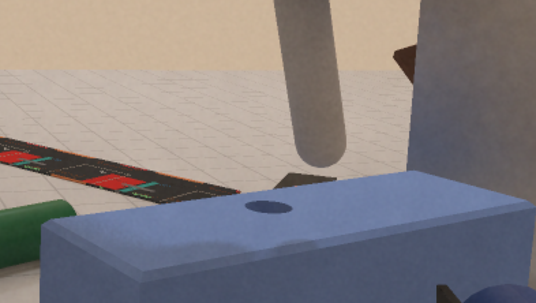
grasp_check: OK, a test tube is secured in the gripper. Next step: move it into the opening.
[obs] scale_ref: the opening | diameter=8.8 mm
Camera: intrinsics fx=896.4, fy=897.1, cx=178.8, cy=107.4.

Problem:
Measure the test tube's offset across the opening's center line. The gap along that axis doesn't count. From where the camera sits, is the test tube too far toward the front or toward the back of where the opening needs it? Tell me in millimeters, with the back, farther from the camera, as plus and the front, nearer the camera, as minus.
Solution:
-16.2 mm
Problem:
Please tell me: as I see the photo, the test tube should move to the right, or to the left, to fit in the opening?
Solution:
To the left
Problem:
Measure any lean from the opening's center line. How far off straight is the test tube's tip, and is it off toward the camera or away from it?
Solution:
17°, away from the camera
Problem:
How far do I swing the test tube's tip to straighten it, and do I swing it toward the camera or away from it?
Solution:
17°, toward the camera
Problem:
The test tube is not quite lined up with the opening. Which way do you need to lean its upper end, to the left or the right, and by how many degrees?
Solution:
To the right, 11°
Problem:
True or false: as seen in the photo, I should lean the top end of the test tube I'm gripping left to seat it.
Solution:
False
